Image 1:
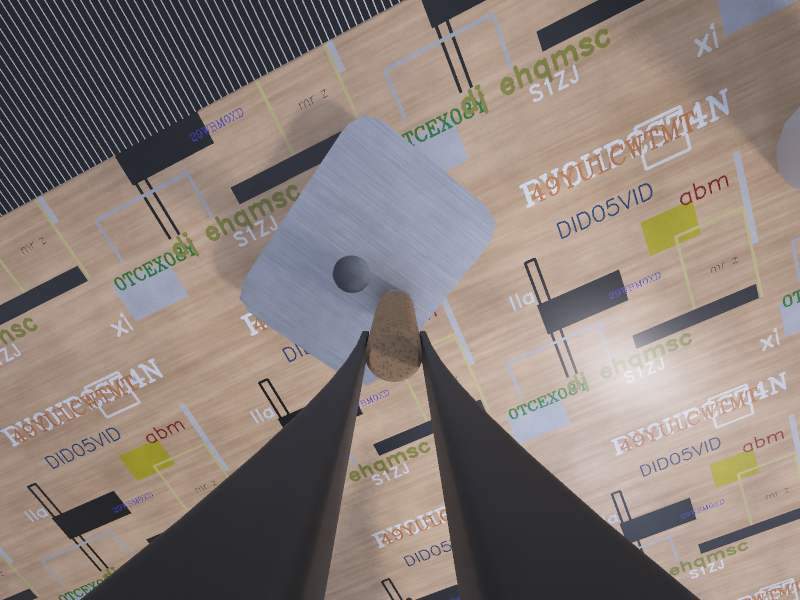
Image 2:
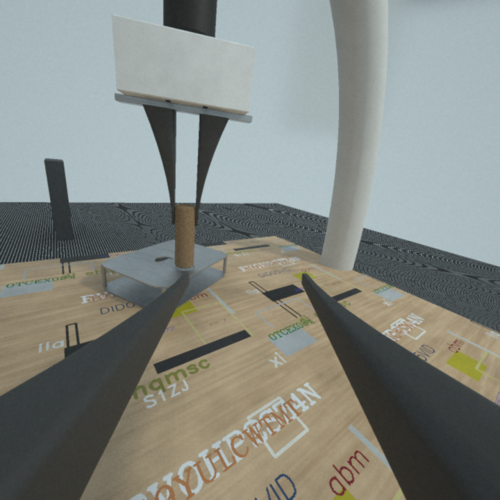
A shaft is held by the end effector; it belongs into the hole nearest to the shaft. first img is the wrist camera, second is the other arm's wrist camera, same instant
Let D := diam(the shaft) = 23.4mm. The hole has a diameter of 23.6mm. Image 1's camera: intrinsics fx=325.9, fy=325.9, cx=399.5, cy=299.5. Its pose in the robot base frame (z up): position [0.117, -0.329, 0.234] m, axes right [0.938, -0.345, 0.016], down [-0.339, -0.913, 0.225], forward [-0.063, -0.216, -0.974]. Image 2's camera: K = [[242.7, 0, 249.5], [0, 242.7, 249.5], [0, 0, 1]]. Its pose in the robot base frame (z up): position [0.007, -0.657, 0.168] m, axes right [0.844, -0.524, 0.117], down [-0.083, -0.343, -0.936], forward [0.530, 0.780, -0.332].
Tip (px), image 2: (184, 265)
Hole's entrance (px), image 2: (185, 267)
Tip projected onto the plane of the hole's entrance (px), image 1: (395, 307)
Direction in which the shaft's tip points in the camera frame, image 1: [0.00, -0.23, 0.97]
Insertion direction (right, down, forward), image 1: [-0.02, -0.22, 0.97]

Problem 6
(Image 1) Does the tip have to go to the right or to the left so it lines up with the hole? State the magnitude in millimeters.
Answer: Right, 1 mm
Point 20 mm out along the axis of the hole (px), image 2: (185, 252)
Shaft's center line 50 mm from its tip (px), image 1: (394, 334)
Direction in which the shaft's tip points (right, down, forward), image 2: [-0.11, 0.93, 0.34]
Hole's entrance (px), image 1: (396, 307)

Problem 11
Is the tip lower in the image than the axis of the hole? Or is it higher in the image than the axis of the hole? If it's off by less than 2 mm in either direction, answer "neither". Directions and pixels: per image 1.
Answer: neither
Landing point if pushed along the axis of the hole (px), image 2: (184, 267)

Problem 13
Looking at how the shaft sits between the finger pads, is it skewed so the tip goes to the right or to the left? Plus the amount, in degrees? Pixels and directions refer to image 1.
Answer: Right, 1°
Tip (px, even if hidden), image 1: (395, 308)
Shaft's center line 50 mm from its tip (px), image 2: (185, 227)
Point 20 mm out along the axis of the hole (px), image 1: (397, 316)

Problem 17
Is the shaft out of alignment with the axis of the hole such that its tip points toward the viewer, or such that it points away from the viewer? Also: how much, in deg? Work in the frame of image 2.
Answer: 0°
